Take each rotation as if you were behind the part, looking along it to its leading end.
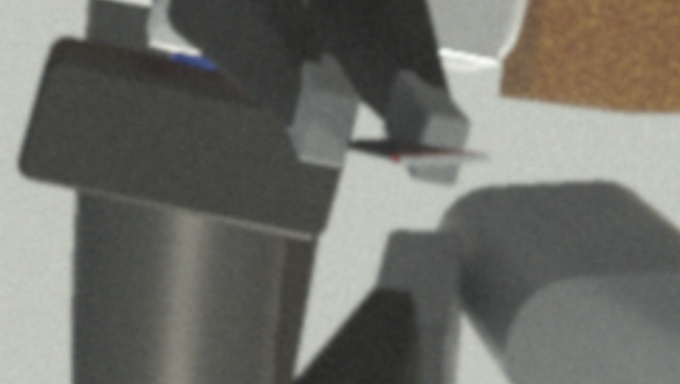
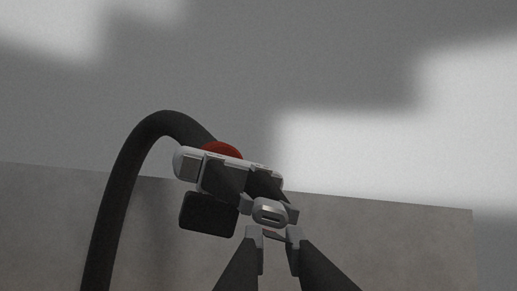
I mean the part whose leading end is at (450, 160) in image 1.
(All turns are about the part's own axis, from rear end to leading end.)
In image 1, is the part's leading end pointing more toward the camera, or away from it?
Toward

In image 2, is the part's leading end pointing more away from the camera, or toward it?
Away

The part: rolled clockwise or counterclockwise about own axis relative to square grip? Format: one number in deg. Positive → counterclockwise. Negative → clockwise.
-14

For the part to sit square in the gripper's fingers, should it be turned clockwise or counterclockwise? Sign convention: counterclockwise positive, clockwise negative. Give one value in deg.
14
